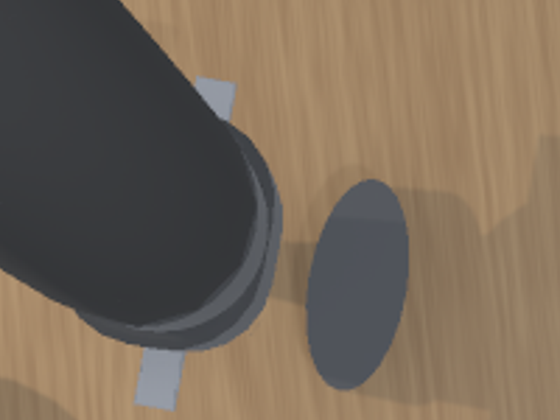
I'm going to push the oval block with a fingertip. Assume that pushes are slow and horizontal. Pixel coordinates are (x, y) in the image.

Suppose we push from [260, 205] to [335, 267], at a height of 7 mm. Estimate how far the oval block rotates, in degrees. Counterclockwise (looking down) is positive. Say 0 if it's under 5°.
0
